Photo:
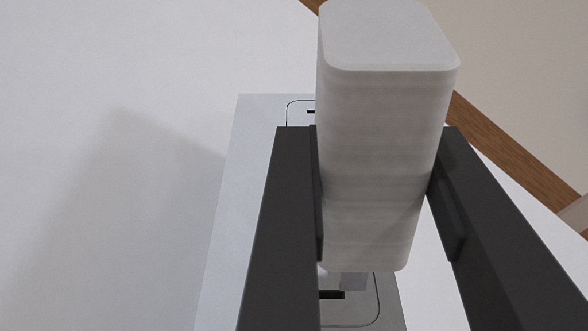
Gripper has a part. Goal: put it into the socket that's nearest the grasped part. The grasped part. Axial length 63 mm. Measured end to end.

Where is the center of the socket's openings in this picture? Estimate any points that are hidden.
(328, 274)

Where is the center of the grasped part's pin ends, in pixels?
(349, 268)

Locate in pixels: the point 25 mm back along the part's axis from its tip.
(359, 197)

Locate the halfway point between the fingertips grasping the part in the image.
(364, 136)

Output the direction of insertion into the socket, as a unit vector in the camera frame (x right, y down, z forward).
[0.00, 0.77, 0.64]

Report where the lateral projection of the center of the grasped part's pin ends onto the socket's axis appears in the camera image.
(329, 259)

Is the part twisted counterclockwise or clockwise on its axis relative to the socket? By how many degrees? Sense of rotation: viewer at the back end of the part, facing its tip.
0 degrees

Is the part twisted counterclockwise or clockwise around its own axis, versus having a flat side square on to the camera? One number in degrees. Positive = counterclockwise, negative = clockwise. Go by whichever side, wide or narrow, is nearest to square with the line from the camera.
12

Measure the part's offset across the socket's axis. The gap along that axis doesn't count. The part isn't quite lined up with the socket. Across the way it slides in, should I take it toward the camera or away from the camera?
away

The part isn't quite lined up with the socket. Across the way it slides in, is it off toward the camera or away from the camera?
toward
